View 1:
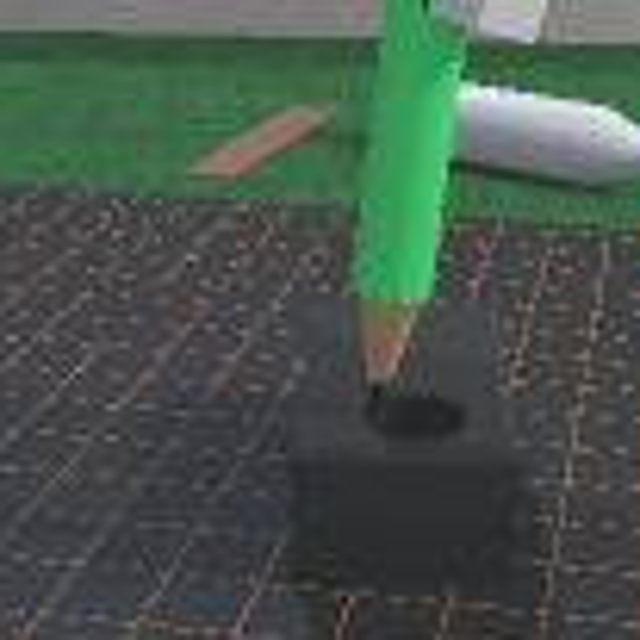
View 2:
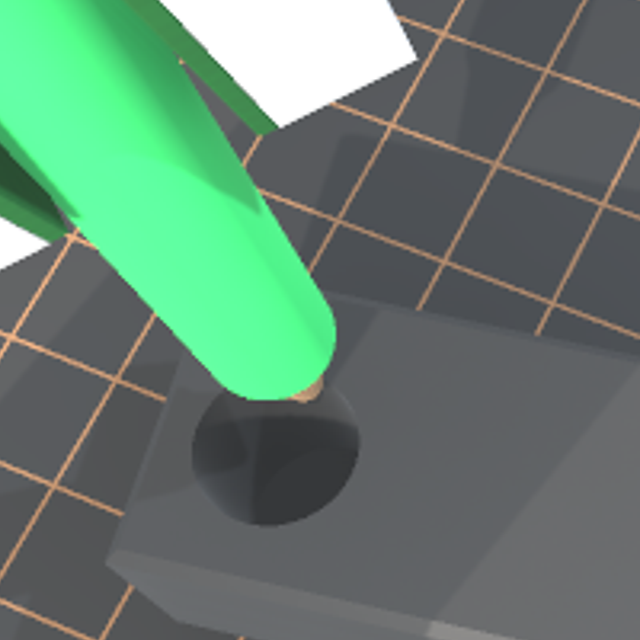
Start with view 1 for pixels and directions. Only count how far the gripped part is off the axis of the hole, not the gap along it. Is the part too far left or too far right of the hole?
left

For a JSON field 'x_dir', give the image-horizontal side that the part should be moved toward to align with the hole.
right

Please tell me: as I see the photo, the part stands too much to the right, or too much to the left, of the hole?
Too much to the left

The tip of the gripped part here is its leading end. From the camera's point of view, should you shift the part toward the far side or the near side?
The near side

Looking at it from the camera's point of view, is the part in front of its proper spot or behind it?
behind

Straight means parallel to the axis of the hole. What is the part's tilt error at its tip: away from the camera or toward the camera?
The tip is off by 4.8° toward the camera.

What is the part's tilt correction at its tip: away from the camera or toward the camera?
The tip needs 4.8° away from the camera.

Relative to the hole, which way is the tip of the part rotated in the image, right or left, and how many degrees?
Left, 6.2 degrees
